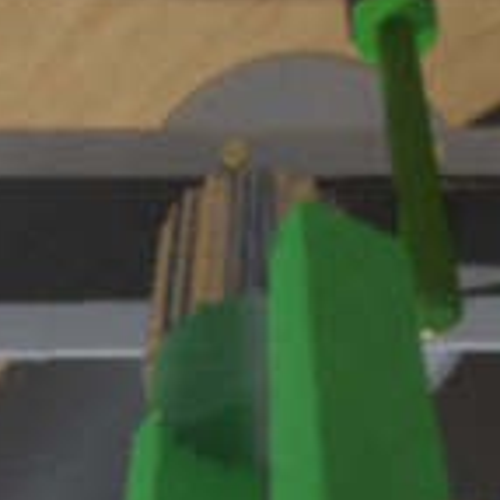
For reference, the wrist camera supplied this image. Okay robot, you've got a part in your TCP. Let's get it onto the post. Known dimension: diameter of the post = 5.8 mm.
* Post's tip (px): (437, 319)
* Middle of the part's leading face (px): (259, 250)
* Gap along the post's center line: 2.9 mm
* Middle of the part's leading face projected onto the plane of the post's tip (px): (259, 231)
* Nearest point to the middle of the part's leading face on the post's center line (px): (440, 340)
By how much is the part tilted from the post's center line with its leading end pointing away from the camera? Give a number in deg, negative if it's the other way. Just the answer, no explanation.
2
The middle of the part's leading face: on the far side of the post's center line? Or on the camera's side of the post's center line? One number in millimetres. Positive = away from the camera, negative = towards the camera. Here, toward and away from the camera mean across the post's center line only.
-13.4
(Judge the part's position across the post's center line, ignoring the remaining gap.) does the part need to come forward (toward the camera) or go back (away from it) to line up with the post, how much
back, 13.4 mm
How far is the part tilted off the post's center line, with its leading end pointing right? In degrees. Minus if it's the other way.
1
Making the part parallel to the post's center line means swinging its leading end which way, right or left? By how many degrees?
1° left
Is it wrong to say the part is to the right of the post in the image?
Yes
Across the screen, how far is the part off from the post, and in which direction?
17.8 mm to the left
